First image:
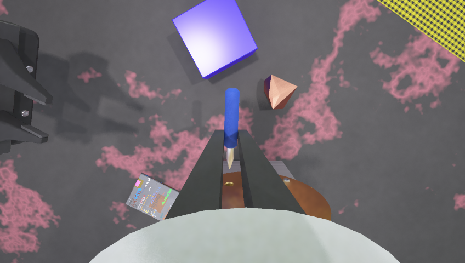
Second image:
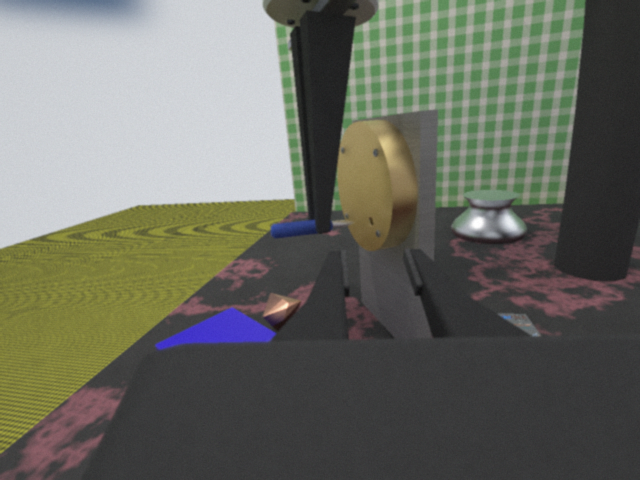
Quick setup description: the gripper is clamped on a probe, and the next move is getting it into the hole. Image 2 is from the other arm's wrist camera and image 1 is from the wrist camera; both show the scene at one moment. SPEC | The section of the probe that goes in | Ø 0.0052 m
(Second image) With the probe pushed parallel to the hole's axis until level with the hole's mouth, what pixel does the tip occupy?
[370, 219]
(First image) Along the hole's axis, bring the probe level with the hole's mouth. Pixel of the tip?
[229, 185]
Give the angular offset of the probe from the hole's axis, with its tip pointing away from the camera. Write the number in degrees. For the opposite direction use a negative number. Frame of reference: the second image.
-1
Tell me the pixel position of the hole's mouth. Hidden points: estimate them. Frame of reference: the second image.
[371, 221]
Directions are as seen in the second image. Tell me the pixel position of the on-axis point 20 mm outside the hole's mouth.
[344, 226]
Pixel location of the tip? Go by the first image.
[229, 168]
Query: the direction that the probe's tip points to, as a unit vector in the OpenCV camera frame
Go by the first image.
[-0.03, 0.97, 0.26]
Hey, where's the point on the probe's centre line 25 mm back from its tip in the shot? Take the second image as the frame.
[319, 226]
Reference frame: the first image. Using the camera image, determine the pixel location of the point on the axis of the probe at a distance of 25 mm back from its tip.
[230, 135]
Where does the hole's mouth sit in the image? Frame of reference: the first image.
[229, 184]
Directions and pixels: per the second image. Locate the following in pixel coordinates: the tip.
[354, 222]
